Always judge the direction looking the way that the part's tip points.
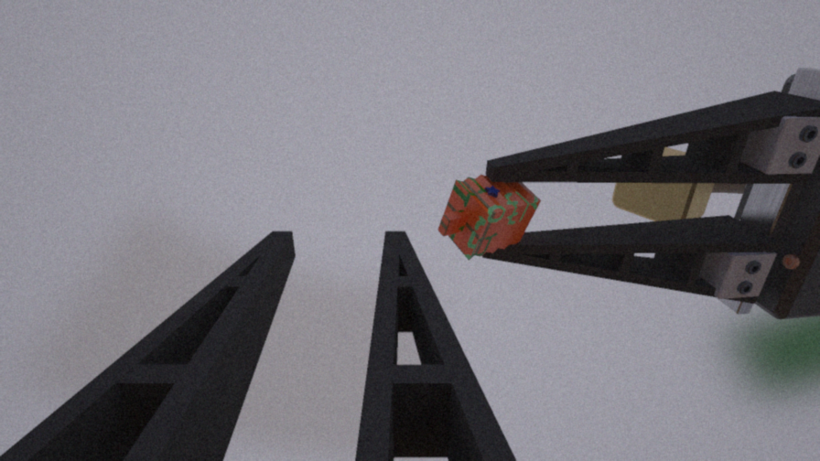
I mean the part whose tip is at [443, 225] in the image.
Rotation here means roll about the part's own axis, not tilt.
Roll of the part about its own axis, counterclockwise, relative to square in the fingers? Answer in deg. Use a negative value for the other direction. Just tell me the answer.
+19
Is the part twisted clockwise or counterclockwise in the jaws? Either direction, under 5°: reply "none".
Counterclockwise
